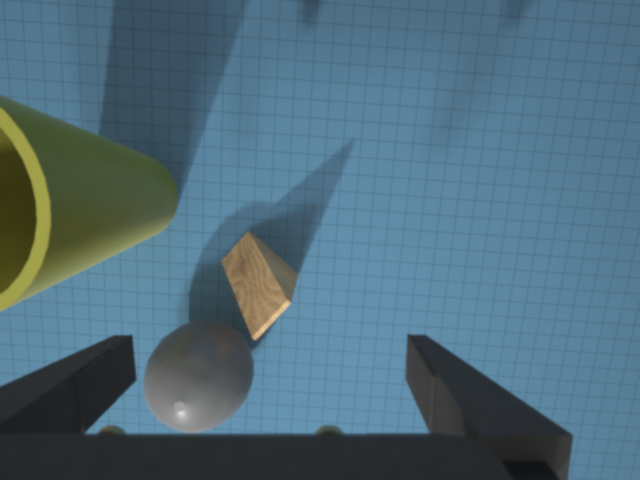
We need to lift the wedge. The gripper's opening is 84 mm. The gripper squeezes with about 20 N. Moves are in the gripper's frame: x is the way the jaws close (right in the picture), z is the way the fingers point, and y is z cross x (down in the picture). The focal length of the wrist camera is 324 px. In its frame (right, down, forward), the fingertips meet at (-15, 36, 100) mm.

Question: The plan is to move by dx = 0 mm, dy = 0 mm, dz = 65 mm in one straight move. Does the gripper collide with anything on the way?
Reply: No.
